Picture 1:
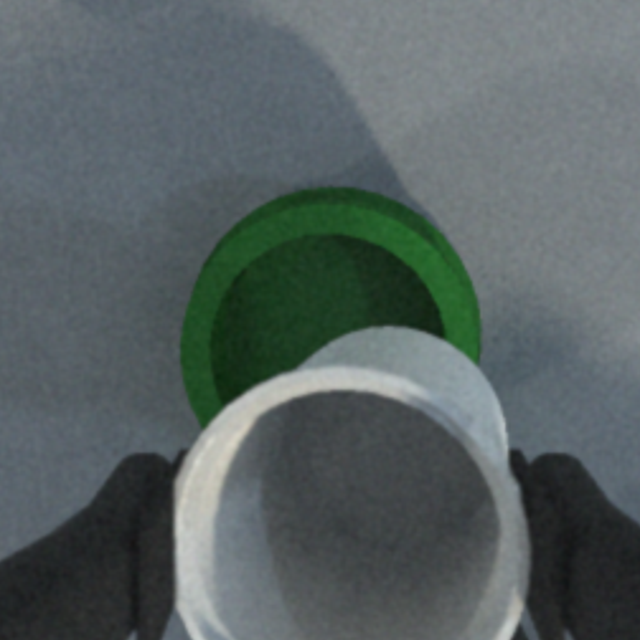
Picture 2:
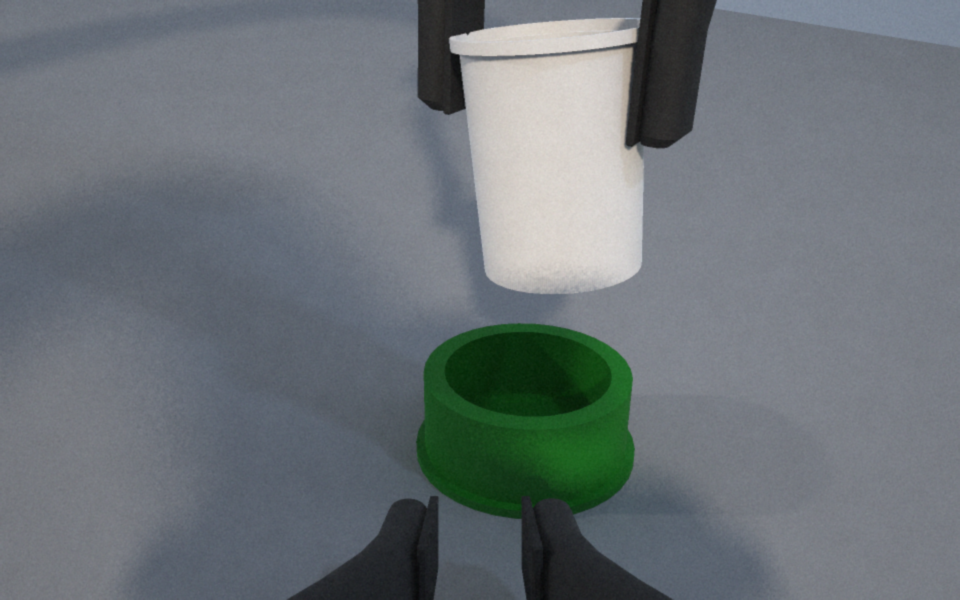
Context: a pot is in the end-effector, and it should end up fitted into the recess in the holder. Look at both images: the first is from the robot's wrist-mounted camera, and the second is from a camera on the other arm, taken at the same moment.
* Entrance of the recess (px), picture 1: (328, 352)
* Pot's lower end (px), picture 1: (390, 441)
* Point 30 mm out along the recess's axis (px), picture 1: (316, 391)
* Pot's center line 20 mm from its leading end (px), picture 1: (372, 484)
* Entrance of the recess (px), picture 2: (527, 370)
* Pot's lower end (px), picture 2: (562, 264)
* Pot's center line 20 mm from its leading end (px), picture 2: (557, 160)
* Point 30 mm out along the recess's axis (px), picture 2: (532, 241)
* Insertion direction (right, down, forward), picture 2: [-0.01, 0.90, 0.43]
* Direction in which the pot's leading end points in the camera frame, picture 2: [0.08, 0.92, 0.38]
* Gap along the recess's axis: 29 mm
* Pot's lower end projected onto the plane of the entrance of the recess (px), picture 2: (554, 396)
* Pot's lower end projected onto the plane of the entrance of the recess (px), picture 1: (390, 395)
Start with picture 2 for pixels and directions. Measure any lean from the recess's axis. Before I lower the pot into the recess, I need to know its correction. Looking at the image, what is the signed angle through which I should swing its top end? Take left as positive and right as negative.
-6°
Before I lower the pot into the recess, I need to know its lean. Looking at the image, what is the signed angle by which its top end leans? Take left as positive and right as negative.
6°
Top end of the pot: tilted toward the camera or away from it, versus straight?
Away
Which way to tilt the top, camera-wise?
Toward the camera.
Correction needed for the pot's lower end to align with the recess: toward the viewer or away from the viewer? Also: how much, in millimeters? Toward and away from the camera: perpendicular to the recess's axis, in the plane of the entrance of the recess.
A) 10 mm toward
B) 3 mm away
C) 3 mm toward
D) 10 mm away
D
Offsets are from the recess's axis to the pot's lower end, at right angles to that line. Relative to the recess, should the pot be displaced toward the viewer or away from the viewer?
Away from the viewer
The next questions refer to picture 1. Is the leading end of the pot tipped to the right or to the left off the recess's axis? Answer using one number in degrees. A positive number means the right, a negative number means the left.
6
